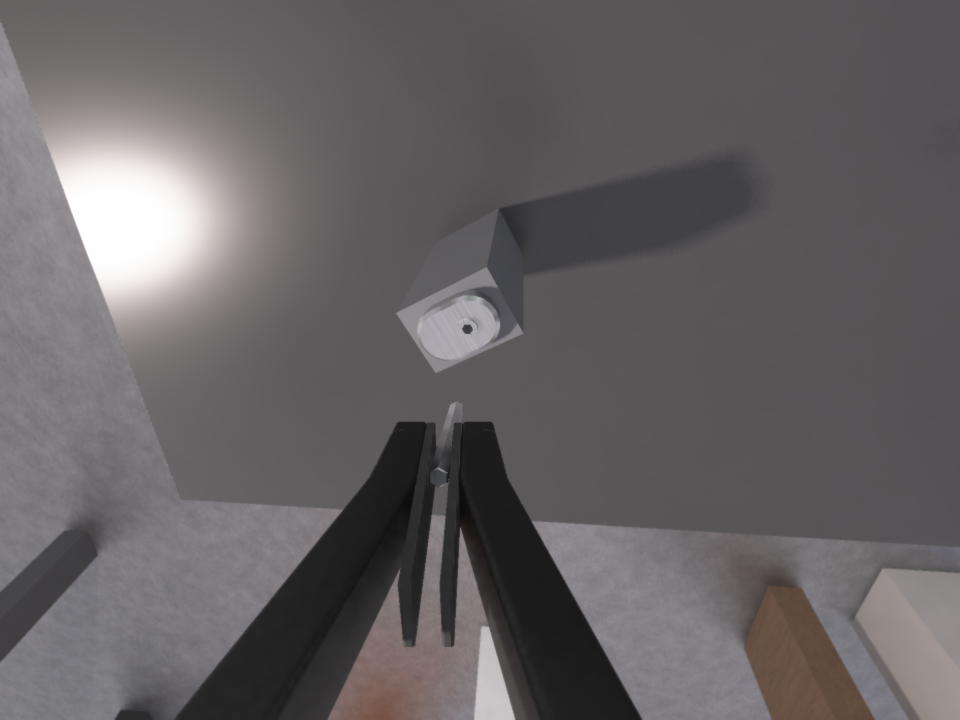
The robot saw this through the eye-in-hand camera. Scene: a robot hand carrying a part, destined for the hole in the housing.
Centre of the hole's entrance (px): (467, 329)
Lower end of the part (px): (456, 408)
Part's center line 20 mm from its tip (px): (449, 436)
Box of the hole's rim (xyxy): [462, 324, 473, 333]
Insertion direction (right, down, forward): [0.08, -0.48, 0.88]
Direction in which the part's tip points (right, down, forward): [0.03, -0.20, 0.98]
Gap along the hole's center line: 5.3 cm
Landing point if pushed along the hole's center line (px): (475, 320)
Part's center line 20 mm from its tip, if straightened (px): (445, 461)

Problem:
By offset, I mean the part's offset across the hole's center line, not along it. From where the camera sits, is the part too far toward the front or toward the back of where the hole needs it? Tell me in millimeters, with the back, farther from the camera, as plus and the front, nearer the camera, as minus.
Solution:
-4 mm

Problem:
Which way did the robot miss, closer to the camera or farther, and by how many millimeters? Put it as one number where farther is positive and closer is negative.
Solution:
-4 mm

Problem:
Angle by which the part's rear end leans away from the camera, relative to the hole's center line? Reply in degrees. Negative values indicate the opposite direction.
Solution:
-17

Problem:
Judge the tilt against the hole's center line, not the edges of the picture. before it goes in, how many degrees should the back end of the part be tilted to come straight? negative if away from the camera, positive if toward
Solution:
-17°

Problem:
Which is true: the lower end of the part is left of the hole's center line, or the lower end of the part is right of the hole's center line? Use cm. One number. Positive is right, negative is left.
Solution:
+0.2

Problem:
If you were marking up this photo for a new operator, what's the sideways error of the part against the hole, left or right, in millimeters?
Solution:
Right, 2 mm
